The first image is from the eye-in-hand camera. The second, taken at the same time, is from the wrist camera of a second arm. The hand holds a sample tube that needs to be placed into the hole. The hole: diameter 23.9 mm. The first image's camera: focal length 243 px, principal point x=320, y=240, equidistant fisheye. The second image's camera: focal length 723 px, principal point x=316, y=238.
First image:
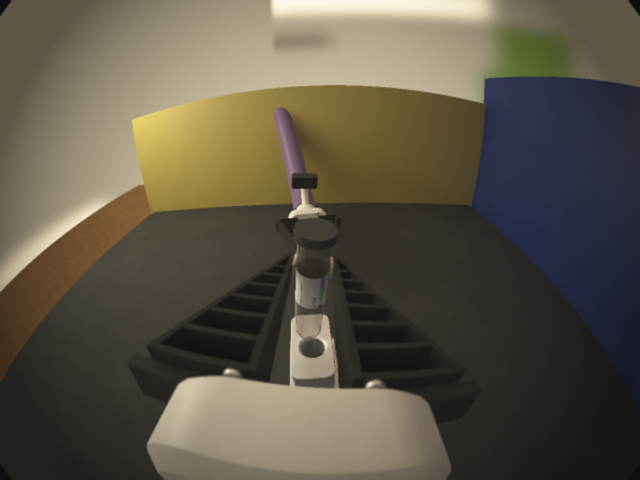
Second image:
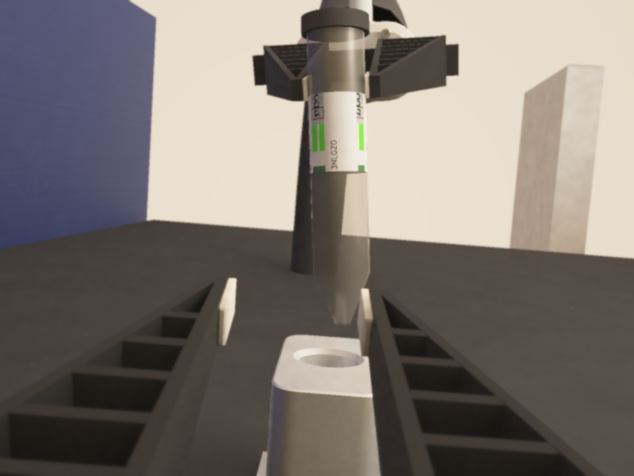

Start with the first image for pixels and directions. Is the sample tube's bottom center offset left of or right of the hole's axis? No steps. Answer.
Left
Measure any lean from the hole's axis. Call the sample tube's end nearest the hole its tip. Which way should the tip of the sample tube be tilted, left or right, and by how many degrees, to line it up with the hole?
Right, 6 degrees
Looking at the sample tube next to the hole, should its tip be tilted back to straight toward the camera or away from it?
Its tip should be tilted back toward the camera.
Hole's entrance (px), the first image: x=312, y=346
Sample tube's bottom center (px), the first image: x=307, y=340
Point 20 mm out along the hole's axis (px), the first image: x=311, y=334
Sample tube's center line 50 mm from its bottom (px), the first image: x=309, y=305
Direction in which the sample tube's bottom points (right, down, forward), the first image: [-0.08, 0.83, 0.55]
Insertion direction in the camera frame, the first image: [0.03, 0.87, 0.50]
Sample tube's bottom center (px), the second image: x=342, y=323
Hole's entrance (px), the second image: x=328, y=357
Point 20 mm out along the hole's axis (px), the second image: x=332, y=307
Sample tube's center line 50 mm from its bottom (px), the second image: x=339, y=195
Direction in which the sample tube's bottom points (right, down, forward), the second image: [0.03, 1.00, 0.03]
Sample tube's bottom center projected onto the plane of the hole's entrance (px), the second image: x=340, y=357
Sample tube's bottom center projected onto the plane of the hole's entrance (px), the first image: x=308, y=348
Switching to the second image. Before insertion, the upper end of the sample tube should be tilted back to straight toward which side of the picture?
Right
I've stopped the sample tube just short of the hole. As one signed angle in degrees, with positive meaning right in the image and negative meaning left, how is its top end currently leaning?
-6°
